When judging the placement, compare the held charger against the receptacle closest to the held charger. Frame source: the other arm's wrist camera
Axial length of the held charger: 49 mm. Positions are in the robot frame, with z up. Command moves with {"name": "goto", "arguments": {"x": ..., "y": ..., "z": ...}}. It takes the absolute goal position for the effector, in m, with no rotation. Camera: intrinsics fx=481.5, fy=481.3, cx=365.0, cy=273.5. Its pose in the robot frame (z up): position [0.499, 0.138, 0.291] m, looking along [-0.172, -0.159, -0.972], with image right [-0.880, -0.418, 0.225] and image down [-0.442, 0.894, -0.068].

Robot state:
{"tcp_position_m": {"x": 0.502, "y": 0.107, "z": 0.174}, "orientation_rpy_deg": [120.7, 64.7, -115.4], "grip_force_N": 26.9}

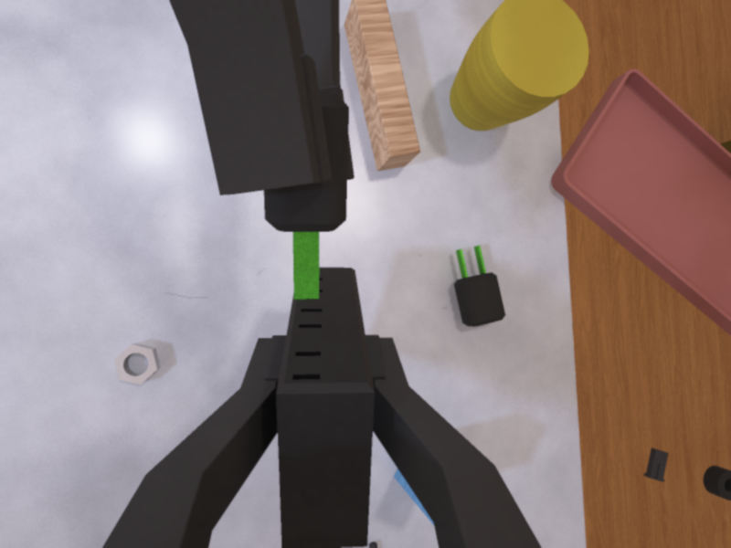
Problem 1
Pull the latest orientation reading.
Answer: [120.7, 64.7, -115.4]
